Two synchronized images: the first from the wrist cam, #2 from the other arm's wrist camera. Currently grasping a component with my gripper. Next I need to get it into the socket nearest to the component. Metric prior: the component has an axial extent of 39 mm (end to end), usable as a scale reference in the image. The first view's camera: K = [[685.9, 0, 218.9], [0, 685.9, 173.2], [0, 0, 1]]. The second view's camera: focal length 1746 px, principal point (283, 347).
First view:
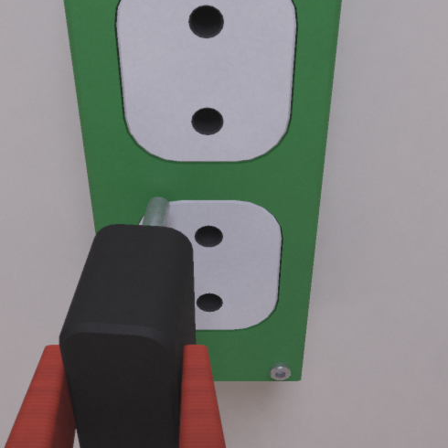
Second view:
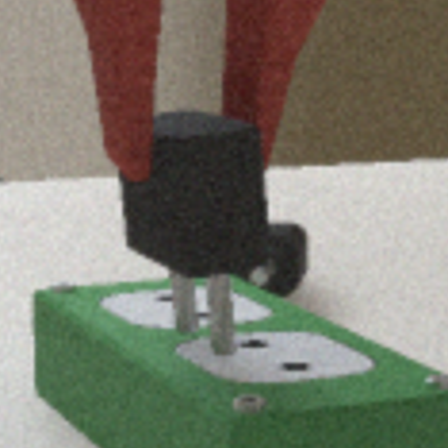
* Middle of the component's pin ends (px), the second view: (205, 342)
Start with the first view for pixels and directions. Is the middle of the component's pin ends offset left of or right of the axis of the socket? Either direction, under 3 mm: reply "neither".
Left
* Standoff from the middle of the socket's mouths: 1 mm
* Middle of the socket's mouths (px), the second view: (274, 355)
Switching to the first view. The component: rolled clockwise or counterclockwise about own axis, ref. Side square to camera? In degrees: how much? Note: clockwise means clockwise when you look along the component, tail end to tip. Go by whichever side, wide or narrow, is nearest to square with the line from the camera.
13° counterclockwise
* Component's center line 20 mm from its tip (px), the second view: (195, 232)
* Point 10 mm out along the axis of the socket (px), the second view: (273, 299)
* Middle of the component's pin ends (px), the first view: (161, 241)
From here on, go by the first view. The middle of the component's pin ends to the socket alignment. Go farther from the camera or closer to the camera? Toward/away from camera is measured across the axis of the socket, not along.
Farther
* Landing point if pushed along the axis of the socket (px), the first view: (162, 237)
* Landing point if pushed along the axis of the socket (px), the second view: (205, 349)
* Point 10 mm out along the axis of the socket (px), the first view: (208, 305)
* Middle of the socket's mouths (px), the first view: (209, 270)
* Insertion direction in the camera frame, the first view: [0.00, -0.58, 0.81]
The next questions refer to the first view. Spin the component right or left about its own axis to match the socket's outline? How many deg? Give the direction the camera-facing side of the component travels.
0°
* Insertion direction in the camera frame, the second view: [0.00, 0.97, 0.22]
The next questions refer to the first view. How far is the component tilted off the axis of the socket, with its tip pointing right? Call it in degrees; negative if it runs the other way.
+5
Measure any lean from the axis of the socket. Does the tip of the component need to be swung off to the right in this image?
No.
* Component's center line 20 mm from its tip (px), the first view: (144, 315)
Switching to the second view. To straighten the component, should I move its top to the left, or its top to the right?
Top to the right
